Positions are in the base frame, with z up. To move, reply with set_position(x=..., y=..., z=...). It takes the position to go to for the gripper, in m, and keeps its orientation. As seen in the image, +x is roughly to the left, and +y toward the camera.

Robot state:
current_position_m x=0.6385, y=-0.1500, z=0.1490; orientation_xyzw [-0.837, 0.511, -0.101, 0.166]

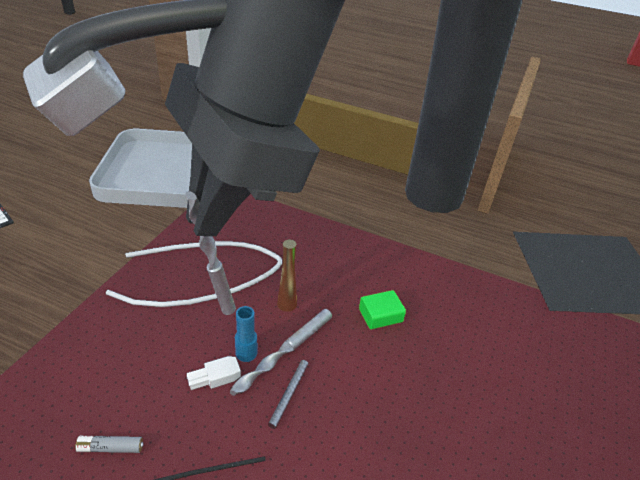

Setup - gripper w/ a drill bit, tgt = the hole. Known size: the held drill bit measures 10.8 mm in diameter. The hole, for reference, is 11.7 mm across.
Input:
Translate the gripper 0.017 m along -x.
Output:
set_position(x=0.6215, y=-0.1500, z=0.1490)
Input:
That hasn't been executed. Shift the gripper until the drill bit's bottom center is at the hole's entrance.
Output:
set_position(x=0.6269, y=-0.1561, z=0.1389)
